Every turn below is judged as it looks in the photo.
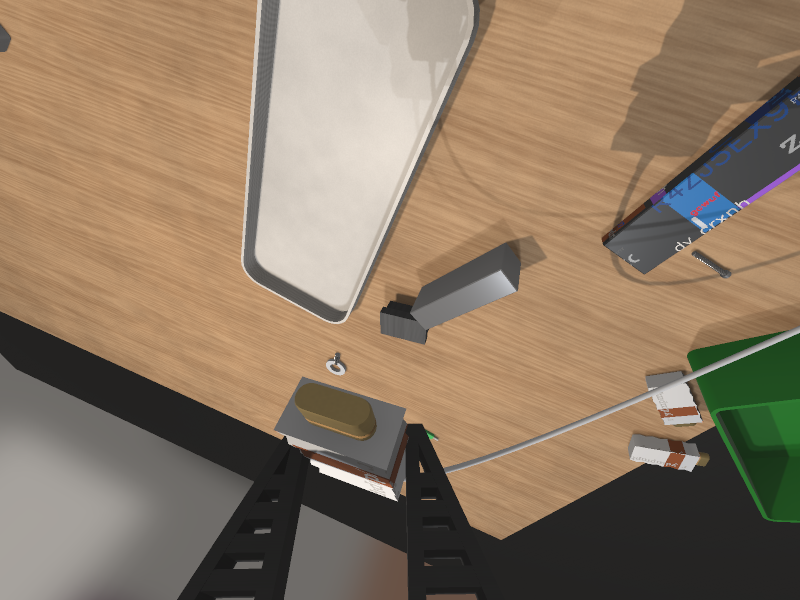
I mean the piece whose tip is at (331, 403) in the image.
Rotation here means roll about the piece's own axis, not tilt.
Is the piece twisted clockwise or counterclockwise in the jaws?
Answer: clockwise

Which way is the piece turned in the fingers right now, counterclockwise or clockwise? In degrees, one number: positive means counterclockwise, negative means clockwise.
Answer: -18.8
